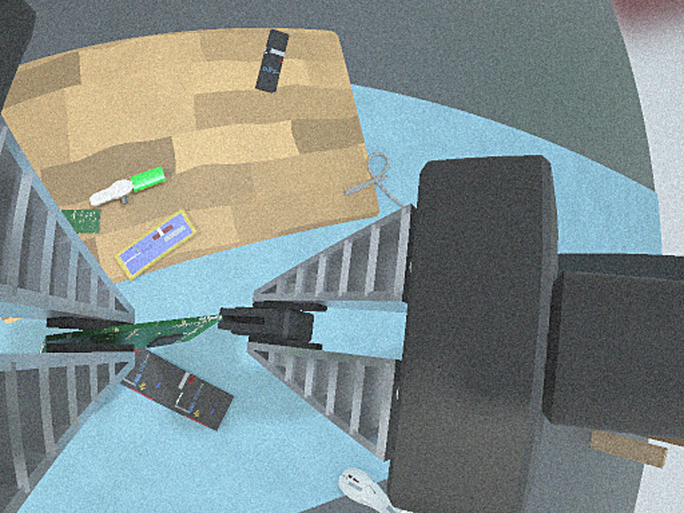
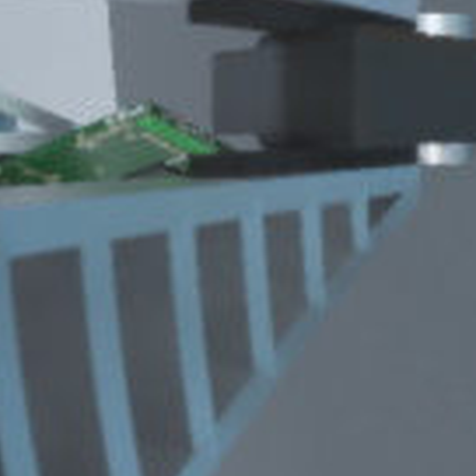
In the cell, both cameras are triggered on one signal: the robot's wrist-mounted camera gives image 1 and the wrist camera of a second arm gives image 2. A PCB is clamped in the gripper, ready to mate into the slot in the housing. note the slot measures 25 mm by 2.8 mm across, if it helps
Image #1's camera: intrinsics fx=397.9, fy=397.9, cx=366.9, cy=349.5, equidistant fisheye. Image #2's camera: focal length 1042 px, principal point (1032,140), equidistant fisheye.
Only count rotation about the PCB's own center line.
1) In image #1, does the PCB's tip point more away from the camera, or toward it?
away

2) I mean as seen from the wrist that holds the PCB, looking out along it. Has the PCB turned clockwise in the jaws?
no
